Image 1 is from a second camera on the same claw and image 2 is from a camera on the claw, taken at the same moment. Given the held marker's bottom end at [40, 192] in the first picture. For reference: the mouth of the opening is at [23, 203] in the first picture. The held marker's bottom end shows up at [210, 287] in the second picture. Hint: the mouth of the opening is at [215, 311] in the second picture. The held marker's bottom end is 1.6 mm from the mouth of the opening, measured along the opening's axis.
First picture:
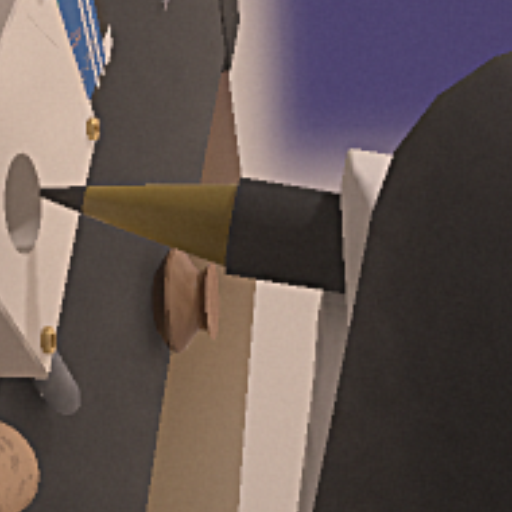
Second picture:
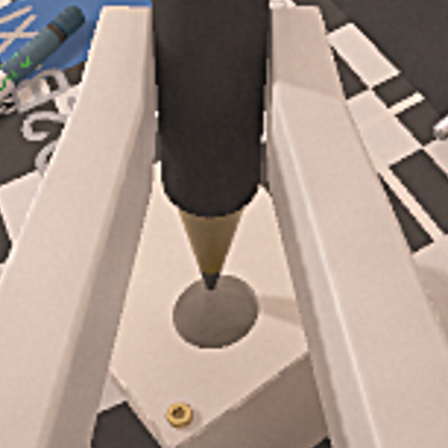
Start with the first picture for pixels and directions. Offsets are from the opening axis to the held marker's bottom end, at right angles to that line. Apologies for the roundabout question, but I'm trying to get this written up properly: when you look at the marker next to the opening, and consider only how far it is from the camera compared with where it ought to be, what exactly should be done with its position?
Move it closer to the camera

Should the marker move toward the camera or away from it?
toward

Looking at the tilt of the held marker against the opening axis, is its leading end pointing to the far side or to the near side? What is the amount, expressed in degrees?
near side, 4°

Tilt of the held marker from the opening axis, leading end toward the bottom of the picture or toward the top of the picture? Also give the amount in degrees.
up, 11°

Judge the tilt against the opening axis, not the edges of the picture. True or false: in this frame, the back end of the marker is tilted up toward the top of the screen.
False
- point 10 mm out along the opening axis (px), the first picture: [74, 202]
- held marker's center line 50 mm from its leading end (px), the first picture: [300, 236]
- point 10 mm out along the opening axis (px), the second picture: [205, 286]
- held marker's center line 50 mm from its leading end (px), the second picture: [210, 132]
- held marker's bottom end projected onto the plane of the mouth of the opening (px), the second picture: [212, 291]
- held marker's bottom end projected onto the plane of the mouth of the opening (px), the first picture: [32, 192]

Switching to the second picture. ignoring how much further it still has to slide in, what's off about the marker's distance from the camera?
it's too far

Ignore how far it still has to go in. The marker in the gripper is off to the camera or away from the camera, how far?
Away from the camera, 5.1 mm.
